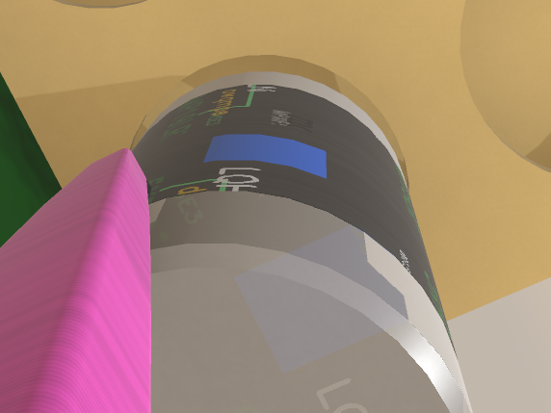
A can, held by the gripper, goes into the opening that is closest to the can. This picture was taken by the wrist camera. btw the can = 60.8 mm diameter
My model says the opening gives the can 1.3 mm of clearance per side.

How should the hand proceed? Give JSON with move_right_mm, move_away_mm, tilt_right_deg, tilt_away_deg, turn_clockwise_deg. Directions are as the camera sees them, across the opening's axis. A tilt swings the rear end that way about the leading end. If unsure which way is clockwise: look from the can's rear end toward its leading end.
{"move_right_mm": -0.4, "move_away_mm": -0.4, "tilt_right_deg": 0, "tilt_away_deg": 0, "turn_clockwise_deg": 0}
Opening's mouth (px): (264, 195)
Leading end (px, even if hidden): (264, 208)
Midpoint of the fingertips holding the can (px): (241, 389)
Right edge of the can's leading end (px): (395, 231)
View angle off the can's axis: 19°
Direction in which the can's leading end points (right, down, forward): [0.07, -0.16, 0.98]
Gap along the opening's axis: 7.5 mm
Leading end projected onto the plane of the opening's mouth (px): (266, 198)
